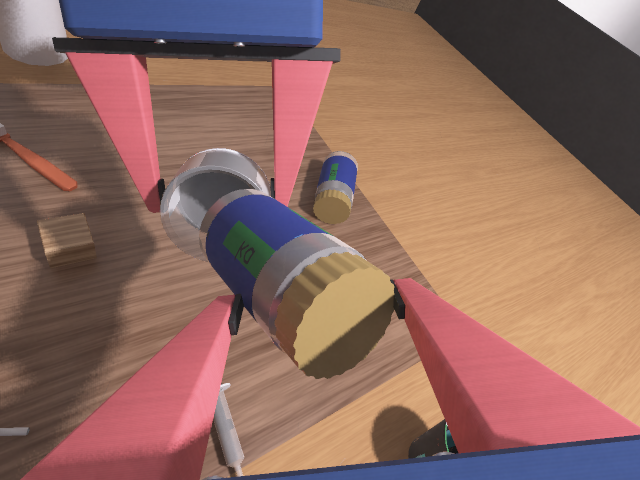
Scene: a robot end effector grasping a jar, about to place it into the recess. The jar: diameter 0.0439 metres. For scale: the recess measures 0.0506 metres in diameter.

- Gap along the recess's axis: 2.05 cm
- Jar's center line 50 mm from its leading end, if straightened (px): (231, 292)
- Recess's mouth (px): (216, 218)
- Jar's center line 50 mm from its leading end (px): (293, 275)
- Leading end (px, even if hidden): (242, 230)
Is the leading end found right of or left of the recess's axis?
Right
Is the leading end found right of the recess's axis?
Yes
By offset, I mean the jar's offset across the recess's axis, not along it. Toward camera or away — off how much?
7.0 mm toward the camera.
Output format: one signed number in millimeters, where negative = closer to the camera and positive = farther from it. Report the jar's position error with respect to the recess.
-7.0
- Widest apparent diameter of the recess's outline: 97 px
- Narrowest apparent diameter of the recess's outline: 83 px
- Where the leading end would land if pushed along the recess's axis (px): (244, 213)
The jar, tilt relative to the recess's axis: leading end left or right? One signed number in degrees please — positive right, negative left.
-26
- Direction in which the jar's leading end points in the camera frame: [-0.56, -0.38, 0.74]
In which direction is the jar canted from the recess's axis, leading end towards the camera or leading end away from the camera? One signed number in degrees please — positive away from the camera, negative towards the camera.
12
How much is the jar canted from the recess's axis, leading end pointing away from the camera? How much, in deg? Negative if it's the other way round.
12
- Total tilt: 28°
